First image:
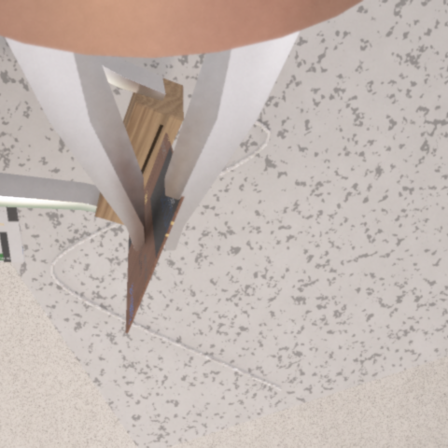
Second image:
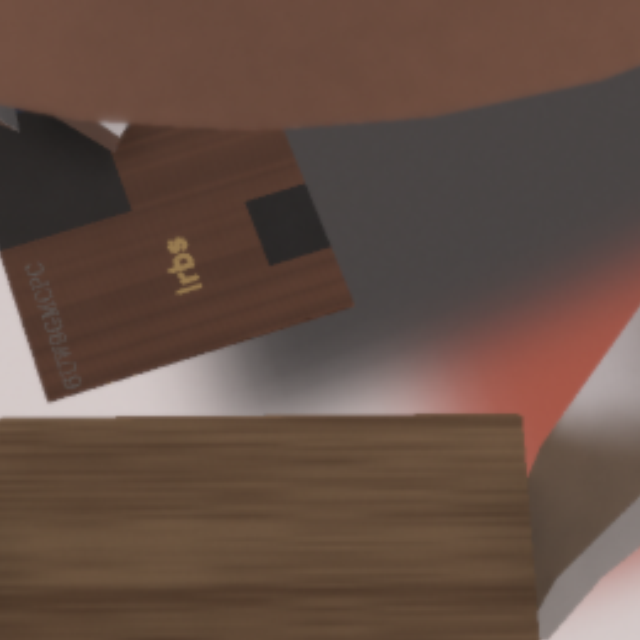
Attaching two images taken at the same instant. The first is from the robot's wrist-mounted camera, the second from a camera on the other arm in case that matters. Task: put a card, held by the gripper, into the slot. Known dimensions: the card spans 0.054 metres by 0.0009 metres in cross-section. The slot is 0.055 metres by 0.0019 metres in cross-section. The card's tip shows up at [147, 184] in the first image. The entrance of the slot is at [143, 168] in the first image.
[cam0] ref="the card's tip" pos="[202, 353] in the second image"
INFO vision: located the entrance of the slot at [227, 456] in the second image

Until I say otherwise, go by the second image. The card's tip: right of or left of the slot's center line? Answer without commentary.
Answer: left
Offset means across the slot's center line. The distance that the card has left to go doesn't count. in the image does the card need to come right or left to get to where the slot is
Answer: right
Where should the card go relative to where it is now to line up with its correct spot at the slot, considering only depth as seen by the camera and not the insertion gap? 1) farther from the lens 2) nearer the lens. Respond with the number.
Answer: 2
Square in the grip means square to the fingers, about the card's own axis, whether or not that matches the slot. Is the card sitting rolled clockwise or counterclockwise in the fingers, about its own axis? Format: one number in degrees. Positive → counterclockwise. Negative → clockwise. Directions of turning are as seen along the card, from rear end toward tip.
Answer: -21.1
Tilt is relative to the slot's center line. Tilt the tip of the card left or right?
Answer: Left
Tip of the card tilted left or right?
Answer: Right
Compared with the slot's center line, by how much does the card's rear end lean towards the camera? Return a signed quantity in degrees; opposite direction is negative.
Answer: 1.2
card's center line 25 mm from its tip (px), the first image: [148, 201]
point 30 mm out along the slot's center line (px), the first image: [140, 202]
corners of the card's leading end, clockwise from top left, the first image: [164, 135], [166, 136], [131, 229], [129, 228]
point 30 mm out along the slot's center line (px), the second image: [227, 292]
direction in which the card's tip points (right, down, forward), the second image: [0.32, 0.91, -0.24]
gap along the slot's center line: 19 mm
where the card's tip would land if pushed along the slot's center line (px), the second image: [201, 460]
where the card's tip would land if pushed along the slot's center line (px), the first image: [149, 162]
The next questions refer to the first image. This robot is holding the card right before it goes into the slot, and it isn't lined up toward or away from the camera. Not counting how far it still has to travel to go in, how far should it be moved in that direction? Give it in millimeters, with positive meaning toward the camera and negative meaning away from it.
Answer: -4 mm
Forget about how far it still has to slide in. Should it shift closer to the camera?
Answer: No
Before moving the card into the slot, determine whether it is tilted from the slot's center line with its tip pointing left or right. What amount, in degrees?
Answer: 2.8 degrees left
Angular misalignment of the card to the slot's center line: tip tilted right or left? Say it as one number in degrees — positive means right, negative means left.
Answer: -2.8
